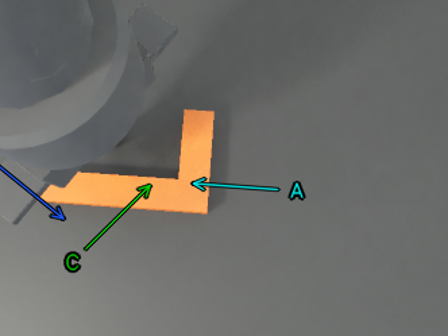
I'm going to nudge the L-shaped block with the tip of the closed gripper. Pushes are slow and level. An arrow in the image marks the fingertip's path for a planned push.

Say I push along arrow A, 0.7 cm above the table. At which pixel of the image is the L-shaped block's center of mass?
(145, 178)

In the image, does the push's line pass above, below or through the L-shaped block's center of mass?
Through it

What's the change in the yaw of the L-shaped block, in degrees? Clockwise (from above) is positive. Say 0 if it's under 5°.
0
